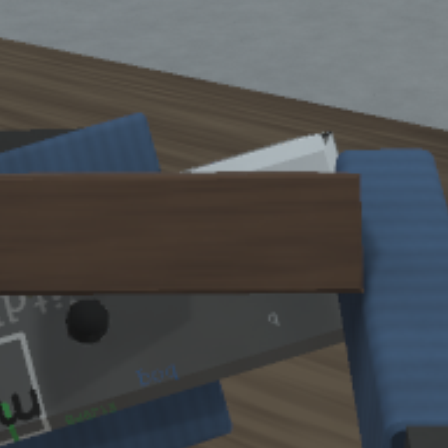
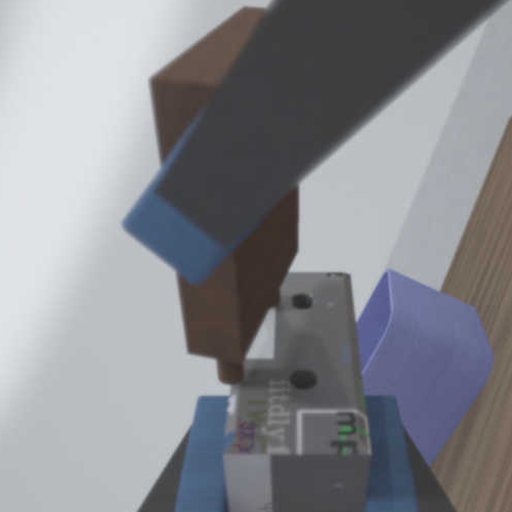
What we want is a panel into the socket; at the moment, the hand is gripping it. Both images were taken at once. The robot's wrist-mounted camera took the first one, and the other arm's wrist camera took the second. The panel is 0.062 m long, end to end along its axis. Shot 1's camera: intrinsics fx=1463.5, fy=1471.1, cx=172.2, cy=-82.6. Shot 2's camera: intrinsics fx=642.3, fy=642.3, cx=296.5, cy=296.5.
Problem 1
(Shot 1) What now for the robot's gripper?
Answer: Turn the panel 16 deg counterclockwise, as seen from its tail end. Shift the panel 3 mm right and 10 mm down in the image. Then slide it straight in.
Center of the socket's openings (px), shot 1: [178, 294]
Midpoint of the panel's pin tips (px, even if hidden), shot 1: [152, 212]
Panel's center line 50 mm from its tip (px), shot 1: [152, 228]
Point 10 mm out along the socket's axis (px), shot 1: [180, 301]
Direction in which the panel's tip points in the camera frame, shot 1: [-0.01, 0.17, 0.99]
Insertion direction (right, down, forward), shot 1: [-0.01, 0.17, 0.99]
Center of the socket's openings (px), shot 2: [302, 337]
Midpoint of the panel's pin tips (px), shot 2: [251, 337]
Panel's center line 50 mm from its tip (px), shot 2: [238, 111]
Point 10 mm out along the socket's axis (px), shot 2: [303, 300]
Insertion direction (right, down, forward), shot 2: [0.00, 0.79, 0.62]
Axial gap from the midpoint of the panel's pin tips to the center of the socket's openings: 0 mm
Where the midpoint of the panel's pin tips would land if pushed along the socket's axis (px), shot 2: [251, 338]
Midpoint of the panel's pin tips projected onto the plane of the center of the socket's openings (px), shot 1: [152, 212]
